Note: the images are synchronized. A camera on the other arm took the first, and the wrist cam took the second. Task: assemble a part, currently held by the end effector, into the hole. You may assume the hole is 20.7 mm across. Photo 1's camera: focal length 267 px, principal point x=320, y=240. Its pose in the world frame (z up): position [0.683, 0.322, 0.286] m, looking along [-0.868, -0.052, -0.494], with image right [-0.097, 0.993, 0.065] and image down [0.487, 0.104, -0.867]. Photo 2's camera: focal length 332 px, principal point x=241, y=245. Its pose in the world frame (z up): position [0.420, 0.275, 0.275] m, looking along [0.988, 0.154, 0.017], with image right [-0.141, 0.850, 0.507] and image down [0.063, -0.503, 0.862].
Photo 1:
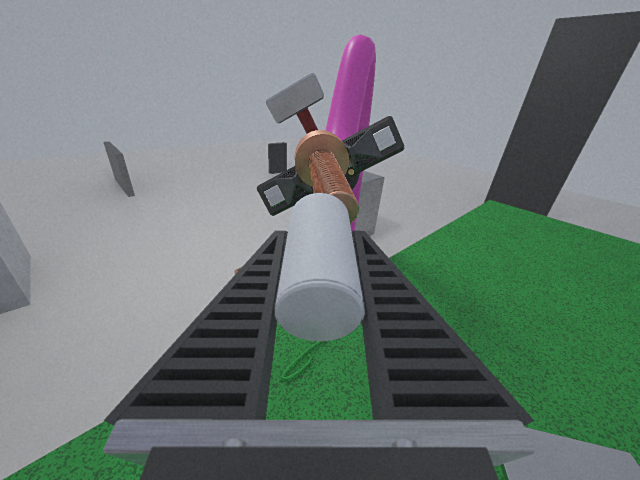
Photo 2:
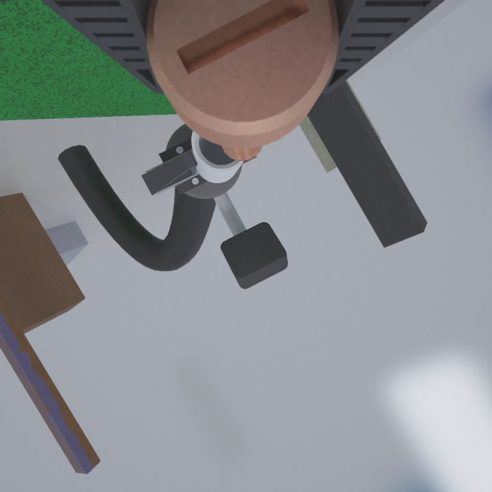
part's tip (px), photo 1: x=338, y=211
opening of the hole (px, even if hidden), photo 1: x=319, y=219
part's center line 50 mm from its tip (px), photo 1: x=326, y=174
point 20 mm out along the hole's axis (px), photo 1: x=319, y=199
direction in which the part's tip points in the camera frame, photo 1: [0.10, 0.55, -0.83]
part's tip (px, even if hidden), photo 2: x=242, y=140
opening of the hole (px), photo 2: x=221, y=141
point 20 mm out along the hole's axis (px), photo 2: x=223, y=130
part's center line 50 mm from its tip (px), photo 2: x=242, y=102
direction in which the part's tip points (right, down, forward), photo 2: [0.00, -0.08, 1.00]
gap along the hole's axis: 1.1 mm
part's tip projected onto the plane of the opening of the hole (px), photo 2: x=241, y=140
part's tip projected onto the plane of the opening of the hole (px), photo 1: x=338, y=212
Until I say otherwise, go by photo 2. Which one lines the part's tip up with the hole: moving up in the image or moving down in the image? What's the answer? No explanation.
down
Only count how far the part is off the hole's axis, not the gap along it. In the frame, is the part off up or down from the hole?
up
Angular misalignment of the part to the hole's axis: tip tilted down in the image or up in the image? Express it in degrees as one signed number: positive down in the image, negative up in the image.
0
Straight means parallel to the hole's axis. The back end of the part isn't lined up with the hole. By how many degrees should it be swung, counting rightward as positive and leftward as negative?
+6°
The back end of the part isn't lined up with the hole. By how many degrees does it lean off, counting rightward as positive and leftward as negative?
-6°
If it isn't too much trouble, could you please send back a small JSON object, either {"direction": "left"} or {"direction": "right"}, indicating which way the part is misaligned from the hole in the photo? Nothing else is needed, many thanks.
{"direction": "right"}
